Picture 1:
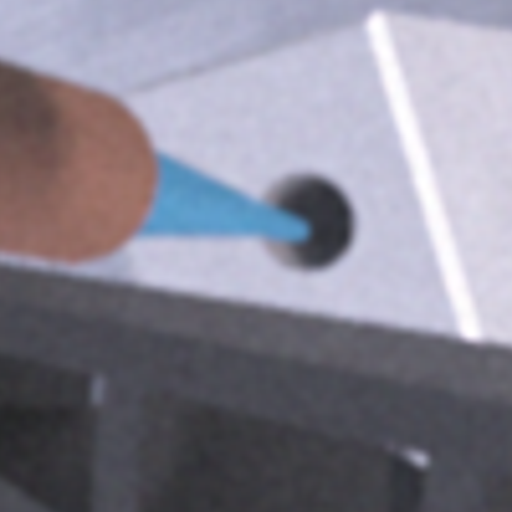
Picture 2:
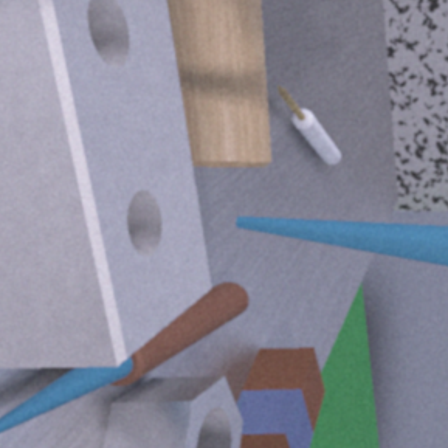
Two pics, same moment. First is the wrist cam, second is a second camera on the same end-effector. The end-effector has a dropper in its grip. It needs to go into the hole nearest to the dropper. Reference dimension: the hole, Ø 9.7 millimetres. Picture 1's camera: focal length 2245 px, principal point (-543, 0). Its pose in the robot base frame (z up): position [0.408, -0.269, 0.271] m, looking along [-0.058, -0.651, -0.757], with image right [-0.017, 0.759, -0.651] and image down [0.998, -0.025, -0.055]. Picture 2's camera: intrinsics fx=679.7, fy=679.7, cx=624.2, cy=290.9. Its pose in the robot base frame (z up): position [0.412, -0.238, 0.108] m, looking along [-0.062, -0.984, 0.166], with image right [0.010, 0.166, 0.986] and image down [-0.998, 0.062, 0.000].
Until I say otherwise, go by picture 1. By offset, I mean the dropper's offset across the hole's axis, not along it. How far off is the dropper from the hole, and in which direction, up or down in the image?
0.7 mm down
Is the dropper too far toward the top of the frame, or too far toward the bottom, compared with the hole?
Too far toward the bottom
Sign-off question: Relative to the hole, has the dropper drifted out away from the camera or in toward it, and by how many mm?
In toward the camera, 4.5 mm
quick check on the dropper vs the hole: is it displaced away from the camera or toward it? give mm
toward the camera, 4.5 mm
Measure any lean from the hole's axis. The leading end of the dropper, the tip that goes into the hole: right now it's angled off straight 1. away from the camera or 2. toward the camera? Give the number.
1
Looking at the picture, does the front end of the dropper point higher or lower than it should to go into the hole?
lower
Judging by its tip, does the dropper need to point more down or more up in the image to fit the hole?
up
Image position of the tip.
(297, 230)
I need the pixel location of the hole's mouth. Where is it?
(304, 222)
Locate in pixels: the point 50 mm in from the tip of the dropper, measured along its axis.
(62, 172)
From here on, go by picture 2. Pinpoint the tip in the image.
(238, 222)
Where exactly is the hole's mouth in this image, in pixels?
(145, 223)
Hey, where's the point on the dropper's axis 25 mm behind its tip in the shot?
(417, 242)
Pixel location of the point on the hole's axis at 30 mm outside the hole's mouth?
(360, 226)
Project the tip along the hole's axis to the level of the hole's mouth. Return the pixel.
(128, 220)
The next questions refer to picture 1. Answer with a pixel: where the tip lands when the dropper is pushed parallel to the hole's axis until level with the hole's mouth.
(353, 226)
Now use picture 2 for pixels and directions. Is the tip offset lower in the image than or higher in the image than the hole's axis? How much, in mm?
Higher, 0.4 mm
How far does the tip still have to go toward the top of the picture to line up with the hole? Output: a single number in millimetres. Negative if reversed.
-0.4
